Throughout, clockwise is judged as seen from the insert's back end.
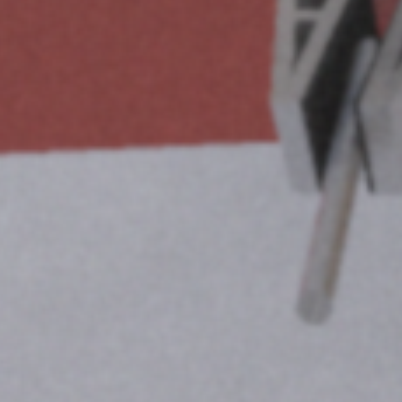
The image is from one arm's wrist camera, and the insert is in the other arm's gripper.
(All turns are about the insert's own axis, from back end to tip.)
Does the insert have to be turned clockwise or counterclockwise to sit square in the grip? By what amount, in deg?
Clockwise, 22°
